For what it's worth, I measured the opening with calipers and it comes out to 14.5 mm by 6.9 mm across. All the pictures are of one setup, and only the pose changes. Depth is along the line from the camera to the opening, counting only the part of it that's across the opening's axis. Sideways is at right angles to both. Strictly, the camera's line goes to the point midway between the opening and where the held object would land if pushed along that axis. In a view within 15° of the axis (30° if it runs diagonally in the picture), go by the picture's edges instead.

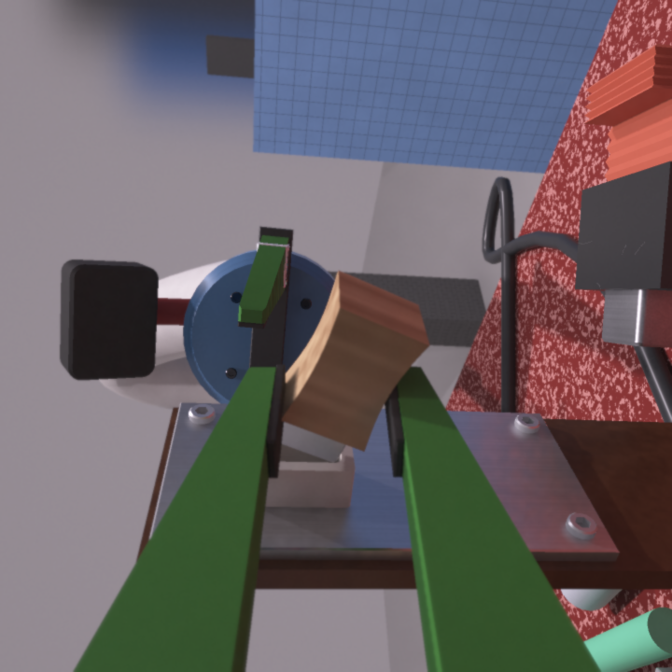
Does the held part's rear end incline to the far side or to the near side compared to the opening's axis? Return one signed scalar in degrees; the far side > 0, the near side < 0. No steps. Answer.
2
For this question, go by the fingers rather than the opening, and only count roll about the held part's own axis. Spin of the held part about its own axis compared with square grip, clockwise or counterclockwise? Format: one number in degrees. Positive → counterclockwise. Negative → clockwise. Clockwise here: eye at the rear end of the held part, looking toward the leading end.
0
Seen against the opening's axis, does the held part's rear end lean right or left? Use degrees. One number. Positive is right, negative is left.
20
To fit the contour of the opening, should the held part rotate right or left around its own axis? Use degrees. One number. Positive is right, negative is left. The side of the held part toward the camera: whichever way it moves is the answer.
4

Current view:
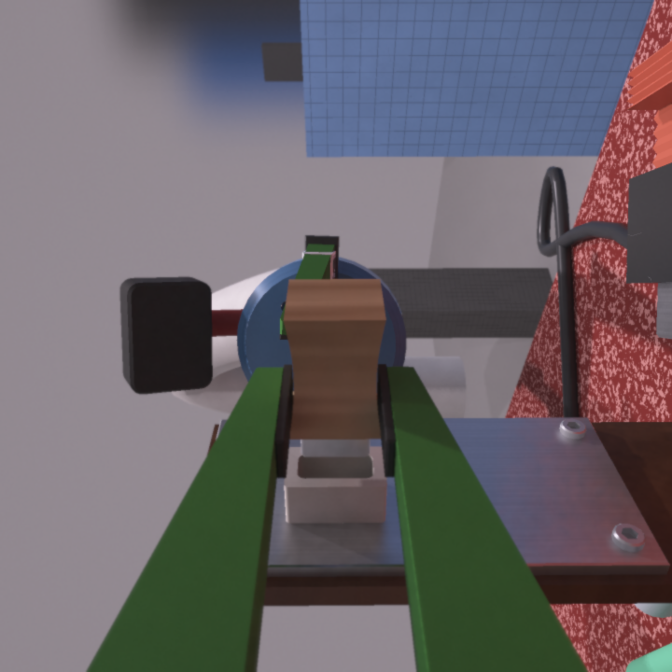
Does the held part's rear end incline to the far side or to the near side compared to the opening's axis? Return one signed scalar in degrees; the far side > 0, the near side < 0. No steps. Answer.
0
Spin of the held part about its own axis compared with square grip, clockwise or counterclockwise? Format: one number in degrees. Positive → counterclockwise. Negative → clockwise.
0
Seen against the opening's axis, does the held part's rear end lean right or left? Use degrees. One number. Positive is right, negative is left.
0
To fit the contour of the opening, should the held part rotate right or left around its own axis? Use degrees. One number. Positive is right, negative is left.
0

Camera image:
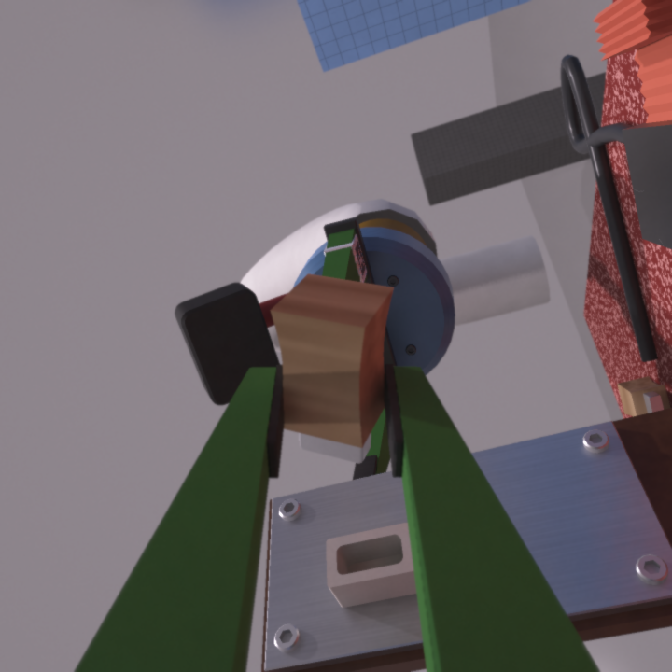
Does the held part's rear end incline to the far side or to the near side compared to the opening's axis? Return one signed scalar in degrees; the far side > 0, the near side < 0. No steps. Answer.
4
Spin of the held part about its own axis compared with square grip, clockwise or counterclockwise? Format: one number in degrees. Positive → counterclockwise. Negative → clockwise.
-21
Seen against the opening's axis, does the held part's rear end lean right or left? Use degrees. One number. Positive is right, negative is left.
21
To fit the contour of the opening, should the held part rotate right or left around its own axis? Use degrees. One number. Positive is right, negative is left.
22

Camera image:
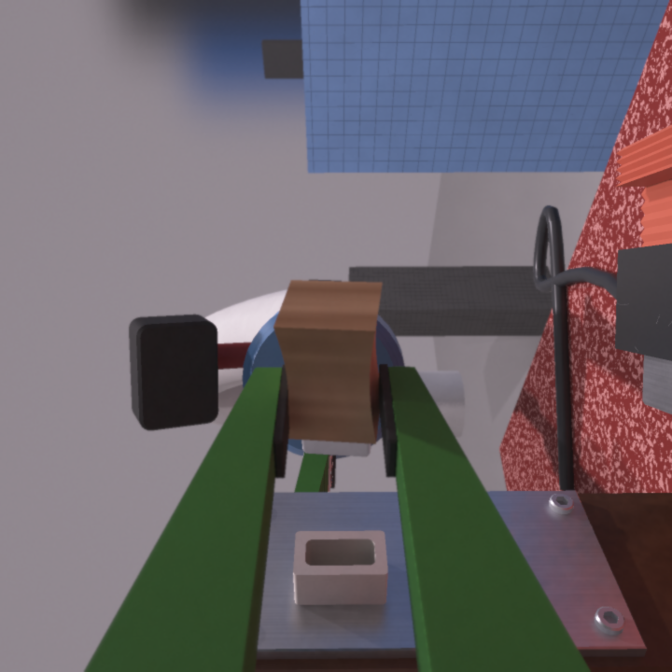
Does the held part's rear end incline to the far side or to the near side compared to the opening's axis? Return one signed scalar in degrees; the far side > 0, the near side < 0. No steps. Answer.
-3
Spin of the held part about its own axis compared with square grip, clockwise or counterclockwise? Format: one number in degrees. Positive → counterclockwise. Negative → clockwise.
-8
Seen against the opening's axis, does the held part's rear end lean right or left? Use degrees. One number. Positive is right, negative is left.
-2
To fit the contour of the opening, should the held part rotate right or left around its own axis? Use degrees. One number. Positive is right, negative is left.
8

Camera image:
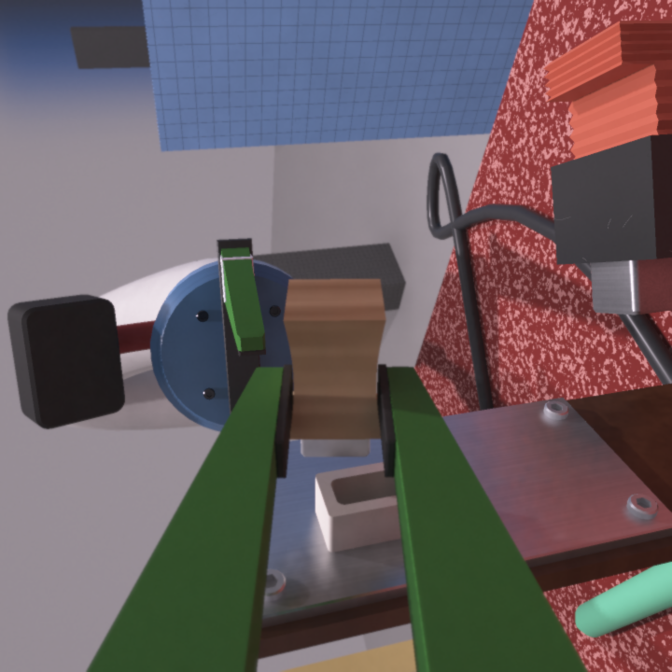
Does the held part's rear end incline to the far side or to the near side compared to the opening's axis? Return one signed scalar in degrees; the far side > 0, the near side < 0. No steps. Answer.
1
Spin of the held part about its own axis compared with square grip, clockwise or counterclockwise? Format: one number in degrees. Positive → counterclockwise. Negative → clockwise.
0
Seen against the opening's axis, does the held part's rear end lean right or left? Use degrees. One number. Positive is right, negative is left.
-1
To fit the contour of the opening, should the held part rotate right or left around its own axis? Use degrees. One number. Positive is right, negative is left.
15

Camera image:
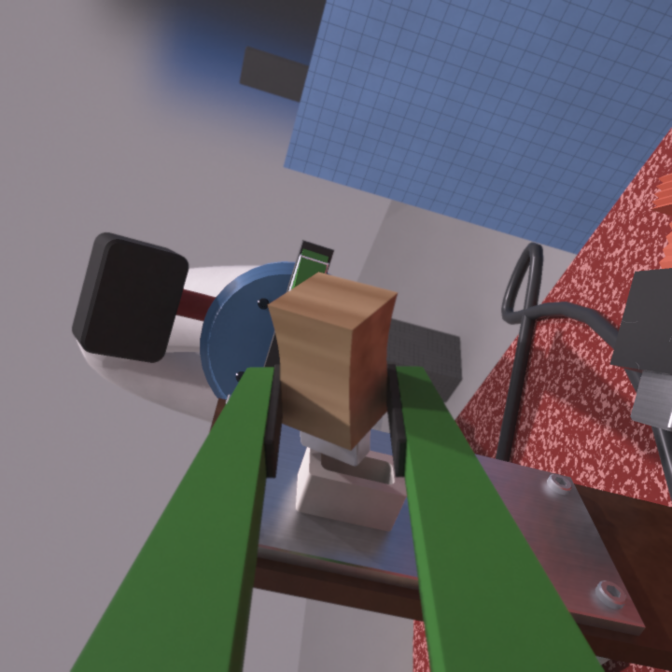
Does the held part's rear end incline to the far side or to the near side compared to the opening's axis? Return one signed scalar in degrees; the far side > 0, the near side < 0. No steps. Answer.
-6
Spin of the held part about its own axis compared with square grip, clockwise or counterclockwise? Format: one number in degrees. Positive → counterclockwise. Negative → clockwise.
-32
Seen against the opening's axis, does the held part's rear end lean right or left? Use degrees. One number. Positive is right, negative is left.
-16
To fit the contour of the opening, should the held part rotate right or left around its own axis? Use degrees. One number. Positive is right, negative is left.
32

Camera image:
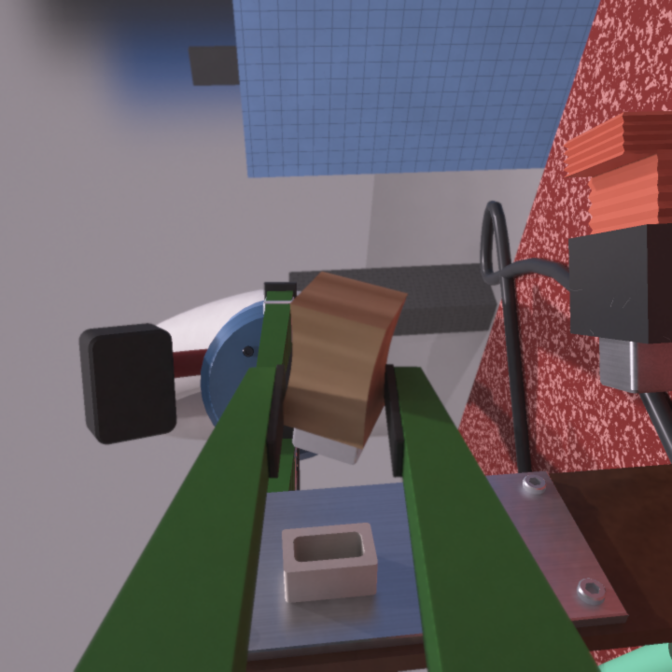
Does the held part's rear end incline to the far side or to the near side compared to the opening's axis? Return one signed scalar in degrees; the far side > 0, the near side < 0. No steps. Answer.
1
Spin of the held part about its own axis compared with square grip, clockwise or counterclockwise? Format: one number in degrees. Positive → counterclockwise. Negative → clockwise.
-19
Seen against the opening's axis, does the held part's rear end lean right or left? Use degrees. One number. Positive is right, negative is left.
8
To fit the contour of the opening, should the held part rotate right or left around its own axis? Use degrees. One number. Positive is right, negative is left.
25

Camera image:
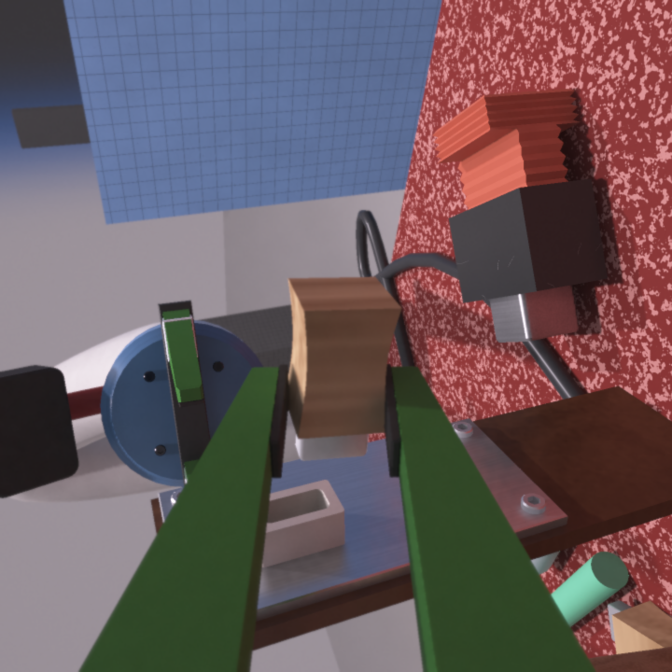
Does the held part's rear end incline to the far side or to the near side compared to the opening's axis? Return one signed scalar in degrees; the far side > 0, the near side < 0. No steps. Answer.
2
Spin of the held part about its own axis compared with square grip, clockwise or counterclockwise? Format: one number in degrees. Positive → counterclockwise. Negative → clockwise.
13
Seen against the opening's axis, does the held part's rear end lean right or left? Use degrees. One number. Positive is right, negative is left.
5
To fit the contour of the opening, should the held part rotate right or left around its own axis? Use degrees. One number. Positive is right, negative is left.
7
